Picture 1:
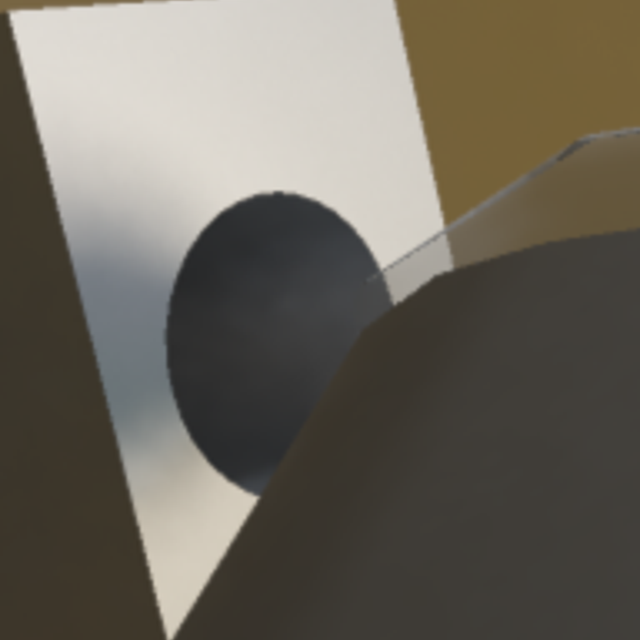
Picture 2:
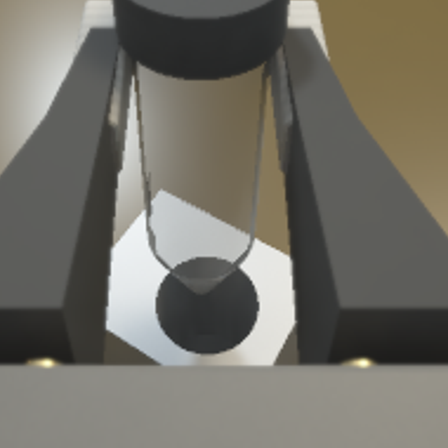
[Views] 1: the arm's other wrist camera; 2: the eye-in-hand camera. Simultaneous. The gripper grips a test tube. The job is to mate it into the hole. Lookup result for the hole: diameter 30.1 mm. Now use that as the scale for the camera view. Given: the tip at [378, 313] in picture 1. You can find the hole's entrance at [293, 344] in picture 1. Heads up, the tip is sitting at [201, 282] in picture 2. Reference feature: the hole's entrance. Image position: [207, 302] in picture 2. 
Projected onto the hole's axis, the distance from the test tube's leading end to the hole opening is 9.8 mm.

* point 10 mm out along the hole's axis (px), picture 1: [386, 330]
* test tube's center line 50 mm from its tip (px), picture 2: [201, 168]
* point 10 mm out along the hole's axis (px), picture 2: [207, 284]
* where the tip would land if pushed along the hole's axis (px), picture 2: [201, 300]
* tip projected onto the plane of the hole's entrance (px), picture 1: [286, 326]
